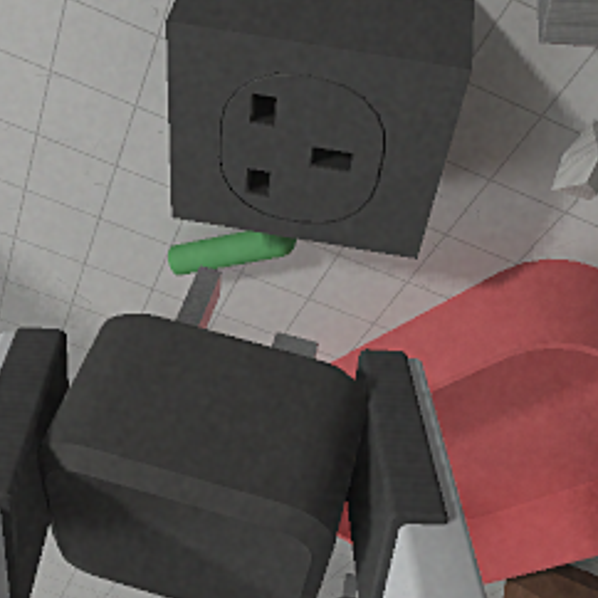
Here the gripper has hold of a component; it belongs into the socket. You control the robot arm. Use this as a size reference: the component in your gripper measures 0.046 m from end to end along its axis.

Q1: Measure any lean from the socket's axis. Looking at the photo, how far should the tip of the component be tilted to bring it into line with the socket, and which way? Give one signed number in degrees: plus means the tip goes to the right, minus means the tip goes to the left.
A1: -6°

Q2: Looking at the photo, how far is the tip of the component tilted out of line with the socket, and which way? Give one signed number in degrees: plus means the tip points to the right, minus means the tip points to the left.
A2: 6°

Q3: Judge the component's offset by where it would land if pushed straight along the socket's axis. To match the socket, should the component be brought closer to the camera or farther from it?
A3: Farther
